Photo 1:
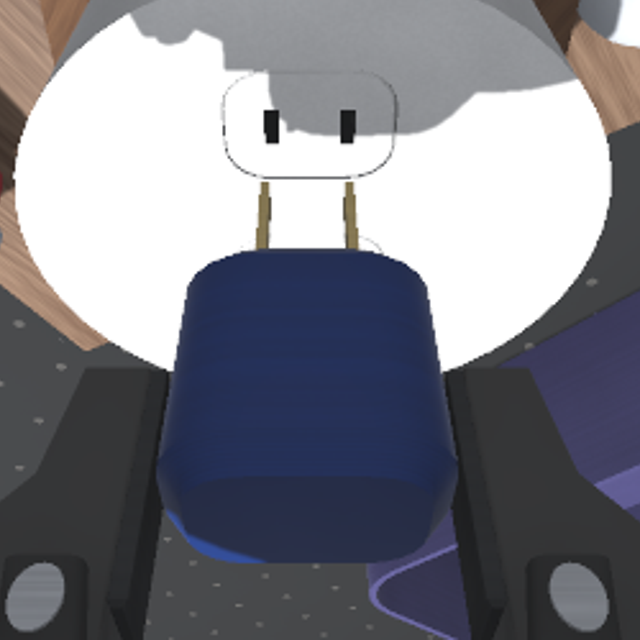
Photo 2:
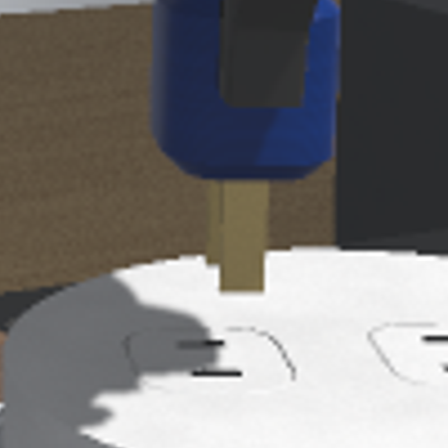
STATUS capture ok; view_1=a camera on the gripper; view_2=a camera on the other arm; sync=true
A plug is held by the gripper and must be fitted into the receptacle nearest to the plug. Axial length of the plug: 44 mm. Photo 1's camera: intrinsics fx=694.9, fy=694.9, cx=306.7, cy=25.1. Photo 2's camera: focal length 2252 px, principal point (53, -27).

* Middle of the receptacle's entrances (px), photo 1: (309, 127)
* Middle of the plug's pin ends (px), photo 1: (307, 195)
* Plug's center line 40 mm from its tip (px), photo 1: (307, 476)
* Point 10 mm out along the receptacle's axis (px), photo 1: (310, 169)
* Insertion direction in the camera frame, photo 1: [-0.01, -0.52, 0.85]
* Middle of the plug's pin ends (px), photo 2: (233, 279)
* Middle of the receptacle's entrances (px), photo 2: (208, 358)
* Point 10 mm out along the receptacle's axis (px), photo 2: (210, 292)
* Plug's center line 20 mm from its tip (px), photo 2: (239, 145)
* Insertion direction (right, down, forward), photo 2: [-0.01, 0.99, 0.17]
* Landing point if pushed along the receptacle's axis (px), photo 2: (231, 359)
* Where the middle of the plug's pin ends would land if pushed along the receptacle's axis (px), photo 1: (306, 142)
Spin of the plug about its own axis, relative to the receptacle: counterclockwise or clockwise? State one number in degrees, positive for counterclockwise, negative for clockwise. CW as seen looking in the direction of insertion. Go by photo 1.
0
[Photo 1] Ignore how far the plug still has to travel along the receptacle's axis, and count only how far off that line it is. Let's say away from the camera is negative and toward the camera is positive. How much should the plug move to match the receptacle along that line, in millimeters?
+3.3 mm
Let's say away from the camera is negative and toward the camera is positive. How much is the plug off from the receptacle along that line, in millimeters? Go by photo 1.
-3.3 mm
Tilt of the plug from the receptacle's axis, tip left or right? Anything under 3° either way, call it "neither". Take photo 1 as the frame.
neither
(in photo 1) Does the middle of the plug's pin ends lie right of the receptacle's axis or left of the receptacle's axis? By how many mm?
Left, 0.6 mm
